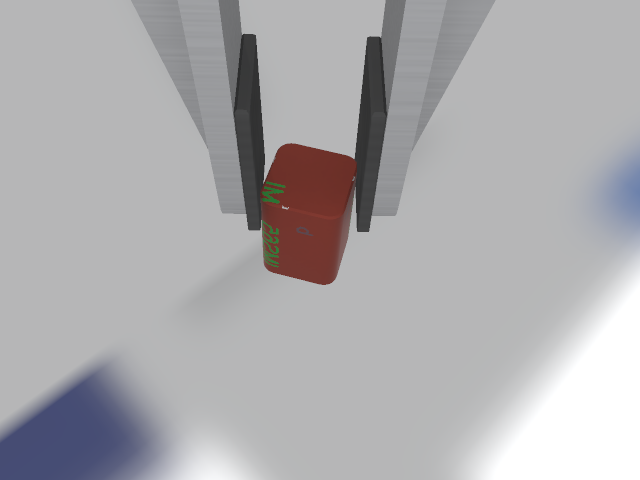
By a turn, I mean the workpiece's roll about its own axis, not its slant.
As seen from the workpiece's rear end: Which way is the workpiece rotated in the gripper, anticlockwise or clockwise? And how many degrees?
Clockwise, 15 degrees
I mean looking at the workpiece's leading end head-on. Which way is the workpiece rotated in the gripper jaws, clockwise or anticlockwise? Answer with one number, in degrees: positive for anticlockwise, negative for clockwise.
15
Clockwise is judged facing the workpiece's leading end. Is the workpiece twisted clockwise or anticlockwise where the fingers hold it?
Anticlockwise
